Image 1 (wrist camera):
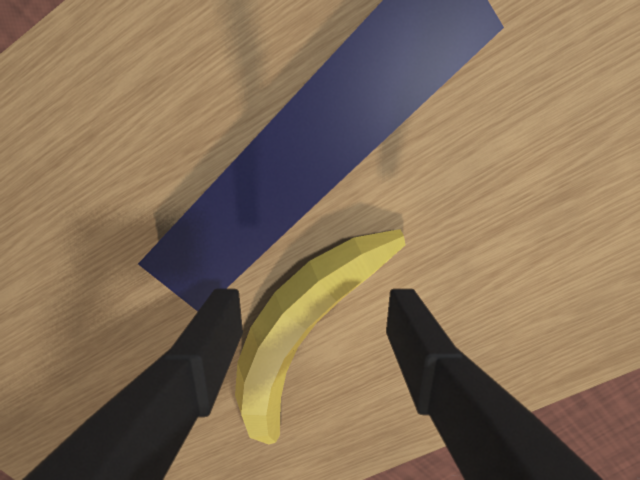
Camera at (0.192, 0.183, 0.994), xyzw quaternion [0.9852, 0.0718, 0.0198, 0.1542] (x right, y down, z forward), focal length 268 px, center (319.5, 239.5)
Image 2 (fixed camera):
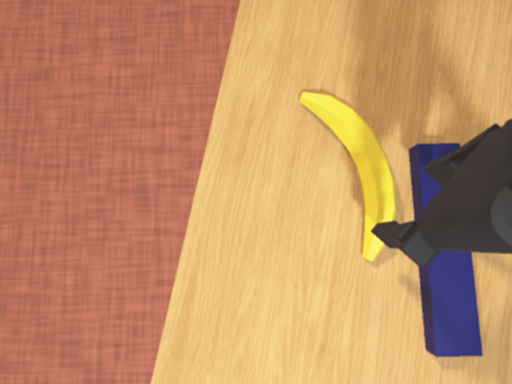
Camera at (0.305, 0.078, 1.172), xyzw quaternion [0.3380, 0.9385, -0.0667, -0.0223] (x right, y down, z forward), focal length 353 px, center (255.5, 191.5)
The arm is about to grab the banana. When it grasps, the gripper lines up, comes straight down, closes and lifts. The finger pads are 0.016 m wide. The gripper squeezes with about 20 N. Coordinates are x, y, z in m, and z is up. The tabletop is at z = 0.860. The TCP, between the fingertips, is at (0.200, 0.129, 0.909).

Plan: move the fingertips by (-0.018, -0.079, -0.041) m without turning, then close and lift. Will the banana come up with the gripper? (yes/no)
yes
